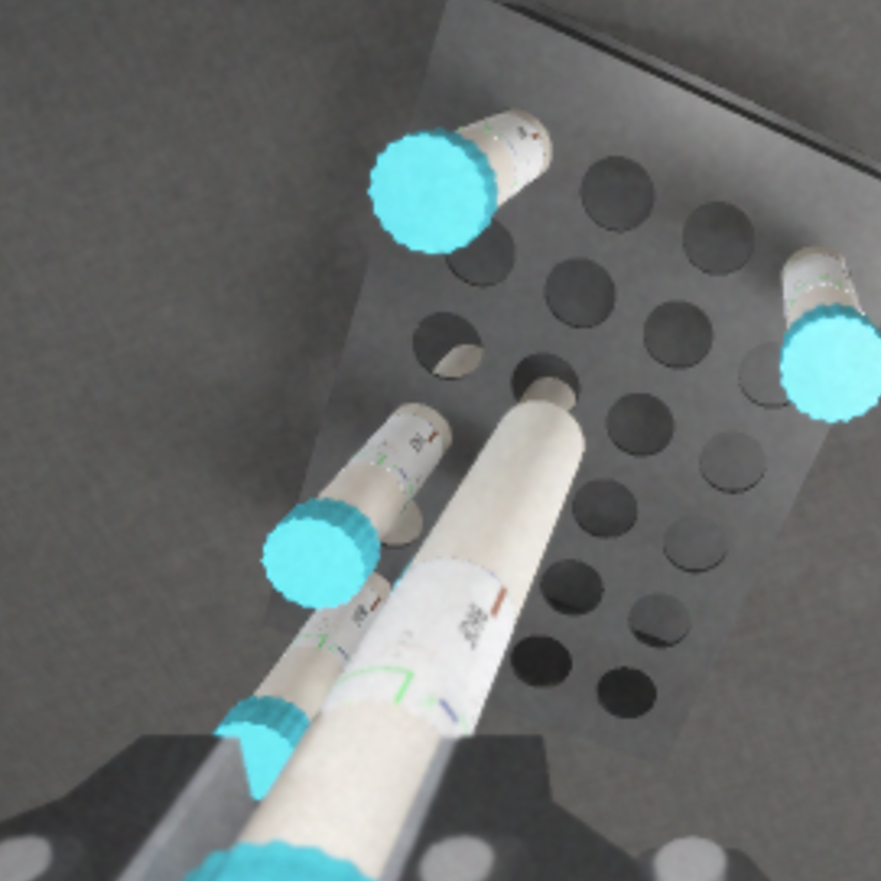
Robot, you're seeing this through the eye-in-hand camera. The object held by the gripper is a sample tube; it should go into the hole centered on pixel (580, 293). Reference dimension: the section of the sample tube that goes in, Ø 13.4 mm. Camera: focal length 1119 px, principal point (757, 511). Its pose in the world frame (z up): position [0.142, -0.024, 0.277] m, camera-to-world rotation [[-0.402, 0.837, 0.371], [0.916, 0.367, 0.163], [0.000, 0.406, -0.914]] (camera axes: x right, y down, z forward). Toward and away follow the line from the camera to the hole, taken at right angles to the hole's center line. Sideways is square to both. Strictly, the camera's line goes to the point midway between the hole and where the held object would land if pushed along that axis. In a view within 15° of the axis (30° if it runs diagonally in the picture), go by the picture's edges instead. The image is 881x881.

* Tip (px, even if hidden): (541, 439)
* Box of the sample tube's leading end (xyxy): [502, 403, 579, 475]
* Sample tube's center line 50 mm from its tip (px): (464, 590)
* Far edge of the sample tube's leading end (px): (523, 470)
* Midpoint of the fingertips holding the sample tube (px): (349, 780)
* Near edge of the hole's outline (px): (597, 263)
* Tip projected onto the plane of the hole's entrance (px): (594, 335)
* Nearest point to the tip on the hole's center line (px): (521, 386)

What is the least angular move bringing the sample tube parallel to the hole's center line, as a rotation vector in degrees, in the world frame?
[0, 0, 0]

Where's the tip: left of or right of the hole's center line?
Right

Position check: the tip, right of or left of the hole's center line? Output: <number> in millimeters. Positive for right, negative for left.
6.6

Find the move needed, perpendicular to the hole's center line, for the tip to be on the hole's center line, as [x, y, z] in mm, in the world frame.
[-7.0, -5.6, 0.0]

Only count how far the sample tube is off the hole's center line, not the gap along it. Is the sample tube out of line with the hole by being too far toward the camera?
No

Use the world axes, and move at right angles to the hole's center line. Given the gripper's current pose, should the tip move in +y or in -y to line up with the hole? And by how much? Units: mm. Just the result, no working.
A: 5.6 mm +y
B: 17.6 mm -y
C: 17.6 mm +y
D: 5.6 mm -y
D

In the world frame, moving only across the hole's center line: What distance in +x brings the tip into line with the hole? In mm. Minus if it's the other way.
-7.0

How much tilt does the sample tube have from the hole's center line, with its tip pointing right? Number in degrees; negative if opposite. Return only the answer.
0

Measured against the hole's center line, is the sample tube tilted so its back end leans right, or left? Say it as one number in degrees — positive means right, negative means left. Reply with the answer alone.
0
